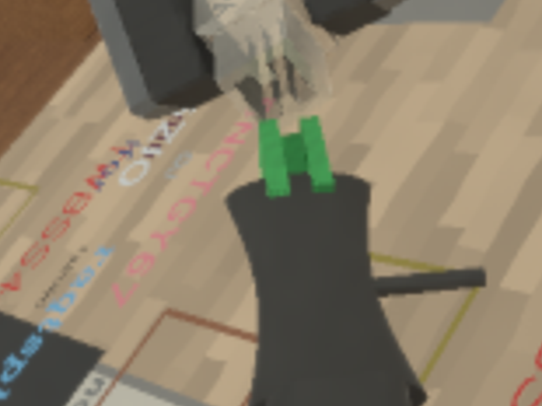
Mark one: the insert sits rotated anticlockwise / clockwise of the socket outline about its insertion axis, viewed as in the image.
clockwise
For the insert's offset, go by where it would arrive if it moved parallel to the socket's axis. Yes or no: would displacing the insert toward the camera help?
Yes
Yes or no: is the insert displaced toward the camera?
No
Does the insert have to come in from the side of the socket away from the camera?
Yes
